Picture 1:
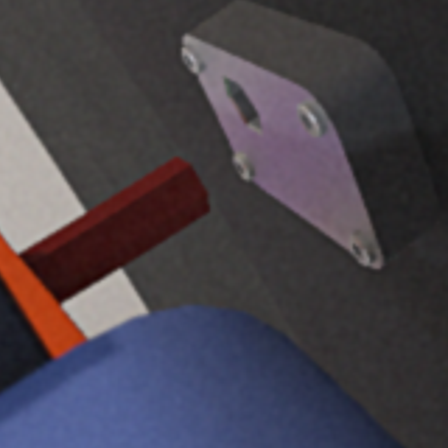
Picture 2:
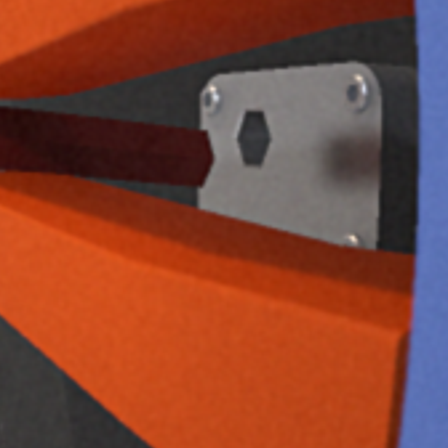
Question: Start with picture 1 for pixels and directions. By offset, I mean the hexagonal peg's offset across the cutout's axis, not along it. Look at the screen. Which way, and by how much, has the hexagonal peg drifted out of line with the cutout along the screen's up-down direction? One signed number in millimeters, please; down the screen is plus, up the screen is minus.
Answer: +6.8 mm
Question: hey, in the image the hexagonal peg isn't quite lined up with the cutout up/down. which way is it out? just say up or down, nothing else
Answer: down
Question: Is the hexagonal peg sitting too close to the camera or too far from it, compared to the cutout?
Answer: Too close
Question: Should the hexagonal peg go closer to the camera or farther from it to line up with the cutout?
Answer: Farther
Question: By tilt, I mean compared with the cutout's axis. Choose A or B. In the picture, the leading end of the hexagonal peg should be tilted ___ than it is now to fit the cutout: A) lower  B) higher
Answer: B
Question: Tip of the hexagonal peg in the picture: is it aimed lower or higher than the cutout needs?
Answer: lower
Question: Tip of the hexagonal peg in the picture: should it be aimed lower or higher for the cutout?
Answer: higher
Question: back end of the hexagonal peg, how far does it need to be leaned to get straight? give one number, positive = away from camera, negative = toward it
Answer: +5°
